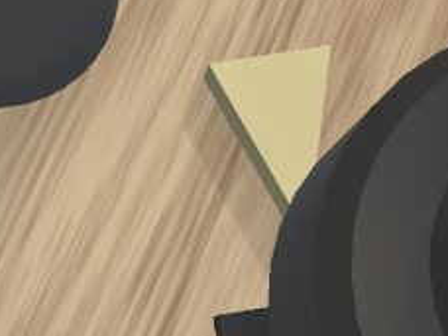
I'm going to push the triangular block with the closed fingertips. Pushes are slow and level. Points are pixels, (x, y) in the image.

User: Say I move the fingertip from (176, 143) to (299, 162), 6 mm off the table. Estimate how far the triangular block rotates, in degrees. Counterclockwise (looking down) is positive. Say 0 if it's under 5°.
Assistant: 36
